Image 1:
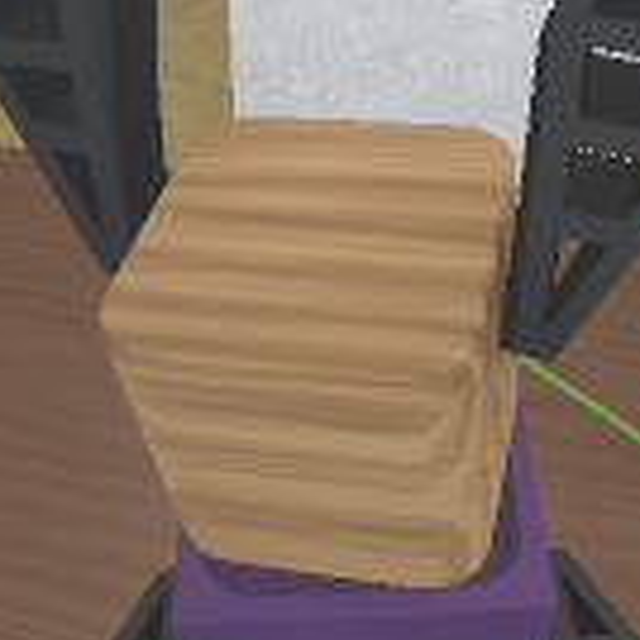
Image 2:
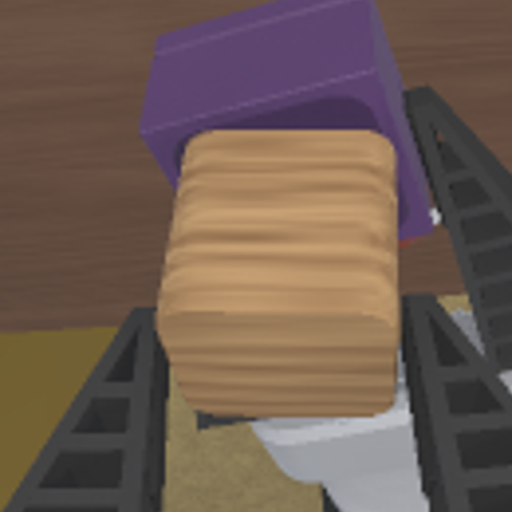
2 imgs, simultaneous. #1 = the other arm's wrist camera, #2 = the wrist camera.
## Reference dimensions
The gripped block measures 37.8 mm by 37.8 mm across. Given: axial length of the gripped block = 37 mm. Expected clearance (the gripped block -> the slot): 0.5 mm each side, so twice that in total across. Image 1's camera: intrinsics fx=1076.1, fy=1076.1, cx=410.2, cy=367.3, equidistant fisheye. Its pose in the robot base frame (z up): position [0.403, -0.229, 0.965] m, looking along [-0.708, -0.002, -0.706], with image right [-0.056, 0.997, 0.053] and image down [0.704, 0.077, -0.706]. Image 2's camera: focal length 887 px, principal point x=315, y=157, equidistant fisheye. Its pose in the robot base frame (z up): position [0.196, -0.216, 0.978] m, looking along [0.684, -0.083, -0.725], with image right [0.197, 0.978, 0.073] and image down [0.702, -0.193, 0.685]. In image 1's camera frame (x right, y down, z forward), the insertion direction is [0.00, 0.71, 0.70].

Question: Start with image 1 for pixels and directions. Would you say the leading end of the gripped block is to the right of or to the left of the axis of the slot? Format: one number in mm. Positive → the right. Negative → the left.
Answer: 0.0
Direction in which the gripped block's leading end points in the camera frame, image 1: [0.08, 0.66, 0.74]
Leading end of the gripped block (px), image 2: x=294, y=196
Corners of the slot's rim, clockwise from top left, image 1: x=216, y=366, x=491, y=353, x=528, y=583, x=197, y=599

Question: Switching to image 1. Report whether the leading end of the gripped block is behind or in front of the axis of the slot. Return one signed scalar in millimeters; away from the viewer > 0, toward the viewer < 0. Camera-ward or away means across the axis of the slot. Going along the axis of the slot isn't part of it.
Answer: 0.4
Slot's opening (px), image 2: x=294, y=186
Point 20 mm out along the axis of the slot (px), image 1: x=350, y=353
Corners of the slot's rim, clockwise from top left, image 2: x=159, y=140, x=364, y=86, x=416, y=228, x=238, y=268
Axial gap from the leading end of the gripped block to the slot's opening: 2.9 mm
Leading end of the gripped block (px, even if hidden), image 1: x=356, y=449

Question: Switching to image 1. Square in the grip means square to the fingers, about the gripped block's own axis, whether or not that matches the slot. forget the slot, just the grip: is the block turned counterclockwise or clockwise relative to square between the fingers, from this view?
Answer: counterclockwise

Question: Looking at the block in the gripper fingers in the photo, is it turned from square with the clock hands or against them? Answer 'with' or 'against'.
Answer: against

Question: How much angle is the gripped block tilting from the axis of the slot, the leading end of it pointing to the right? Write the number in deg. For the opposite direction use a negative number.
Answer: 5
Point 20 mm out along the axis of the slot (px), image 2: x=295, y=268
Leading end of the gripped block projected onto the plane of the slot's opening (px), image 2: x=294, y=185
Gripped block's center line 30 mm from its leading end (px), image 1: x=323, y=275
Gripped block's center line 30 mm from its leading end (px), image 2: x=284, y=334
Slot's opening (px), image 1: x=357, y=465

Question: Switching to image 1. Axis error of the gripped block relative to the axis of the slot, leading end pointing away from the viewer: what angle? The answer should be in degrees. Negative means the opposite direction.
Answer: 3

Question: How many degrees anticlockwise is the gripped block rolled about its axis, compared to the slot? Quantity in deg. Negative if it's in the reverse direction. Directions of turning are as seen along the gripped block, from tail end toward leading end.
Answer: -15

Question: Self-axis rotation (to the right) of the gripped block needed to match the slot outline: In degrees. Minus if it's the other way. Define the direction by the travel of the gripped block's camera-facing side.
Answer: 15
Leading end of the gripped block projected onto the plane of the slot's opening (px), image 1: x=357, y=463
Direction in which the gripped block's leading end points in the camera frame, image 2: [0.04, -0.75, 0.66]
